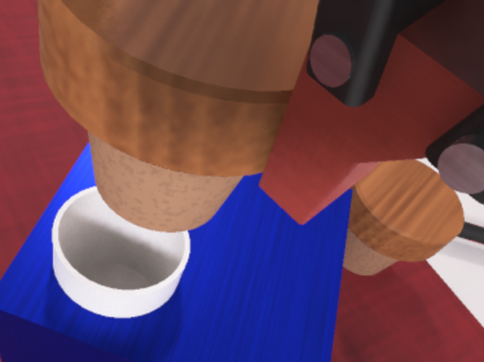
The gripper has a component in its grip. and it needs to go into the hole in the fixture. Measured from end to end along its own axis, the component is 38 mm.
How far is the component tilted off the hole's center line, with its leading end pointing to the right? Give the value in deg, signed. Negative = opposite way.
0
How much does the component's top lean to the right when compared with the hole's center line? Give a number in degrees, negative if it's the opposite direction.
0
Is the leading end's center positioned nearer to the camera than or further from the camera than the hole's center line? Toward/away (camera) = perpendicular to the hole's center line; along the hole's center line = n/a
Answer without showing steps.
Nearer
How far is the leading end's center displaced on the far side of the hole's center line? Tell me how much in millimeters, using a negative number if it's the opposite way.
-4.9
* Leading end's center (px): [159, 181]
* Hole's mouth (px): [123, 235]
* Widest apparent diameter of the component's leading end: 130 px
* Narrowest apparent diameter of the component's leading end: 92 px
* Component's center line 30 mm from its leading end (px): [195, 42]
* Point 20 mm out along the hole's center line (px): [133, 182]
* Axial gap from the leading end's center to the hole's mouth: 27.0 mm
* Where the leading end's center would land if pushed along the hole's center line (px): [140, 255]
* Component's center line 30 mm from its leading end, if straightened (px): [195, 43]
